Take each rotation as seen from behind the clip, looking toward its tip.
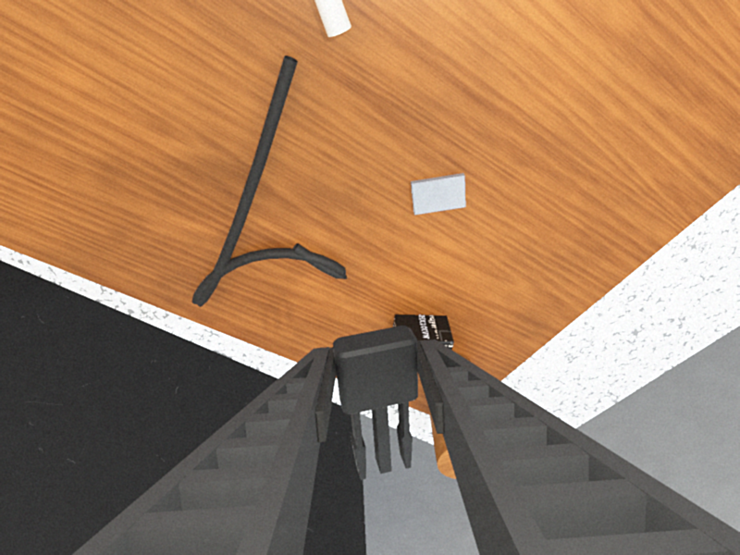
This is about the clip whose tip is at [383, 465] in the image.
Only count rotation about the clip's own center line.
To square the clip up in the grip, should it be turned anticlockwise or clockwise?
clockwise
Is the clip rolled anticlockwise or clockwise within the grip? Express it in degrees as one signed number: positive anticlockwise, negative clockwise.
12
